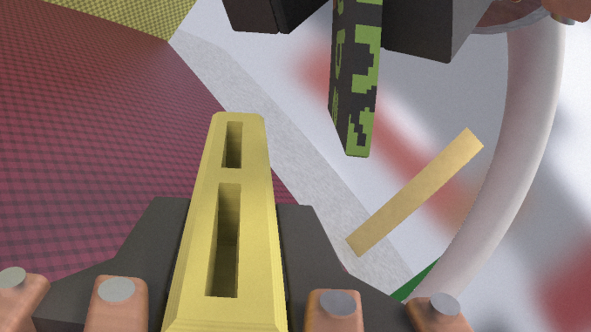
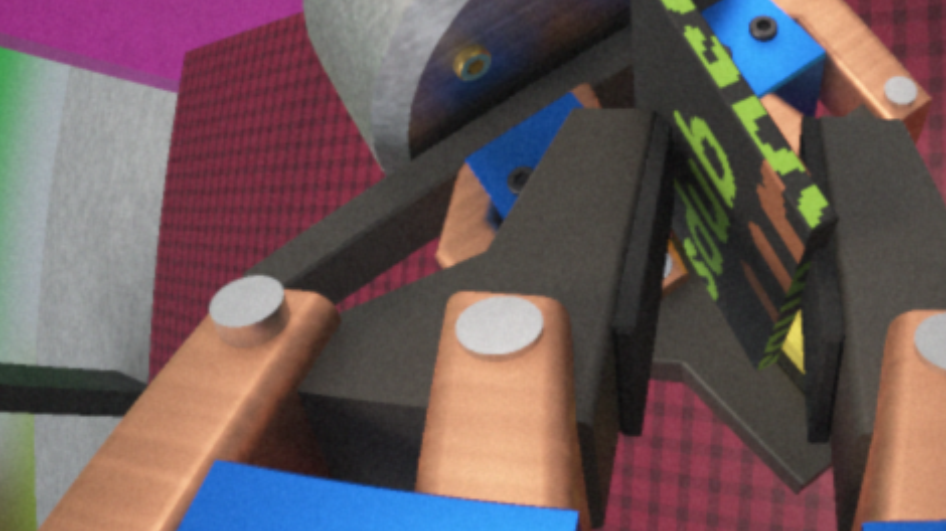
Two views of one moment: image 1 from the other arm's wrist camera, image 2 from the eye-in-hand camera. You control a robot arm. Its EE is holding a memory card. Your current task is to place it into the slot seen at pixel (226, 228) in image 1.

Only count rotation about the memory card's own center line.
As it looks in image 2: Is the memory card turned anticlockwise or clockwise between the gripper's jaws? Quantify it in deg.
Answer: anticlockwise, 32°
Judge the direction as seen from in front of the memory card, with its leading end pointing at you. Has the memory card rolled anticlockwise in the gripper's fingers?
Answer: no
